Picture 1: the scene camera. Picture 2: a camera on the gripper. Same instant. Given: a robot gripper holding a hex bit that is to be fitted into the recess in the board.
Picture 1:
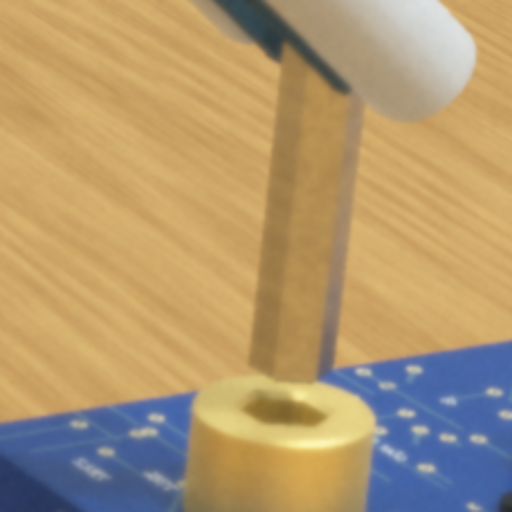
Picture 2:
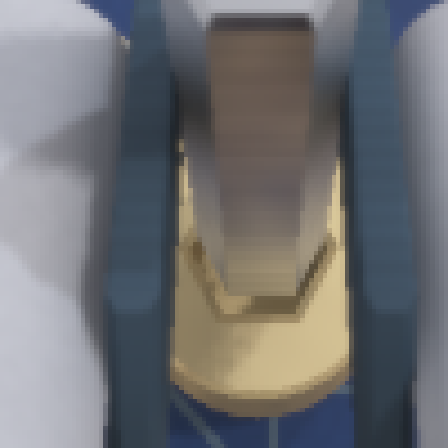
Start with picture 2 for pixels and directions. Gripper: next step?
It's lined up and straight, so guide it straight in.
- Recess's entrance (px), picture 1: (284, 407)
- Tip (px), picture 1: (290, 371)
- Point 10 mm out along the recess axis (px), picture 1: (296, 303)
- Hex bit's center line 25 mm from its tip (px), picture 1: (321, 103)
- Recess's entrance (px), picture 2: (258, 247)
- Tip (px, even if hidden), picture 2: (261, 235)
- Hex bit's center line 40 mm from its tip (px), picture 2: (260, 59)
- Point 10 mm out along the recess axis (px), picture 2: (258, 215)
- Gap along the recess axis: 0.36 cm
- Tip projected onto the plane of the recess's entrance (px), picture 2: (261, 246)
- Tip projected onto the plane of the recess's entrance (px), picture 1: (286, 408)
